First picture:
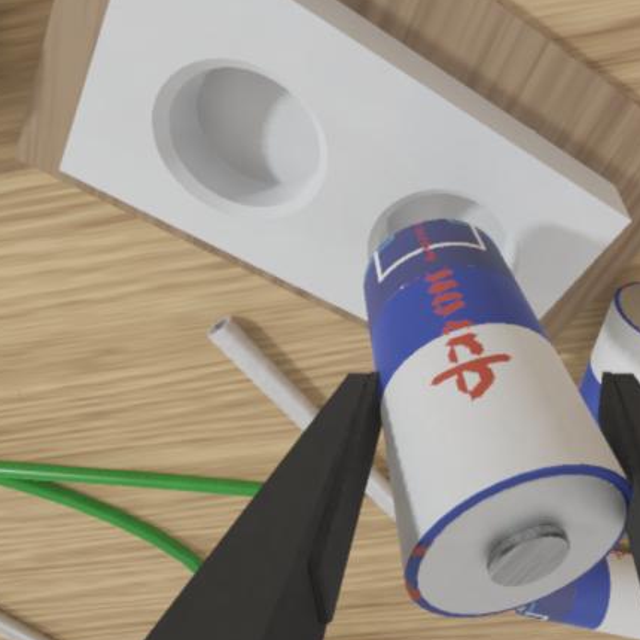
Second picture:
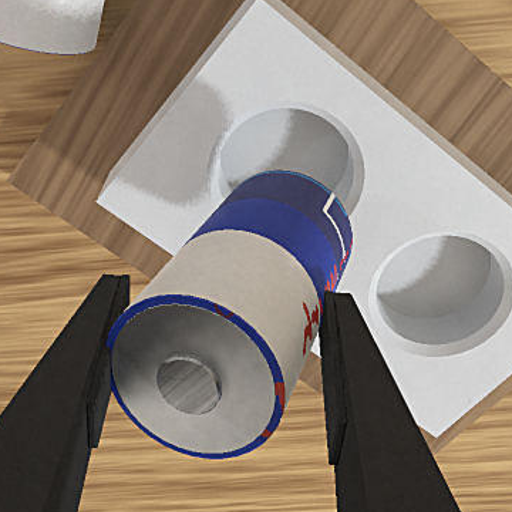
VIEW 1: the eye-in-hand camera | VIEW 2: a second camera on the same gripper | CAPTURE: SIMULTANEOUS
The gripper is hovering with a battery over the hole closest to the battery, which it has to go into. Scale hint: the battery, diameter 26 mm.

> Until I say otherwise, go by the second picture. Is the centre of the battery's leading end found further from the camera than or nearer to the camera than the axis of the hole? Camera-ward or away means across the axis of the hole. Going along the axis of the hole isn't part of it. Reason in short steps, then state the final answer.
The second picture: tip at (285, 233), hole at (285, 177)
The first picture: tip at (435, 279), hole at (443, 257)
Let g be the gap along the axis, d the offset away from the second picture's camera, and s the offset to the right in the second picture
s ≈ -0.7 mm
In the second picture it looks 10.7 mm out along the axis: 0.39 g + 0.92 d + 0.01 s = 10.7
In the first picture it looks 4.2 mm out along the axis: 0.55 g - 0.79 d + 0.26 s = 4.2
Solving: g = 15.3 mm, d = 5.1 mm
Answer: Further
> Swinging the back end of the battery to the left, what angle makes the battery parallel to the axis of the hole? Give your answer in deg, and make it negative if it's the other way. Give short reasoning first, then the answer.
Tip at (285, 233)
50 mm back along its center line: (190, 381)
If it were straight, that would be at (296, 404)
The difference has a component of 103.7 px to the left
At about 7.49 px/mm, that's 103.7 / 7.49 = 13.8 mm
Its back end leans asin(13.8 / 50) = 16° that way, so its tip points to the right
Answer: -16
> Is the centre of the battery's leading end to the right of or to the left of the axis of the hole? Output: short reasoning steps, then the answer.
Tip at (285, 233), hole at (285, 177)
Gap along the axis ≈ 15.3 mm
Pushed straight in, it lands at (283, 200)
Its miss has a component of 3.3 px to the left
Scale that way ≈ 4.81 px/mm
Offset = 3.3 / 4.81 = 0.7 mm
Answer: Left
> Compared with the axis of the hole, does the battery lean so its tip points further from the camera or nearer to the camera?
Further
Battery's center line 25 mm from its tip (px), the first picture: (468, 378)
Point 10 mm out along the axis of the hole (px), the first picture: (439, 285)
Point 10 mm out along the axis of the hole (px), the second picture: (286, 197)
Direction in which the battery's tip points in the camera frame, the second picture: [0.29, -0.37, 0.88]
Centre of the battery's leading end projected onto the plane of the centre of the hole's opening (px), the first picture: (441, 236)
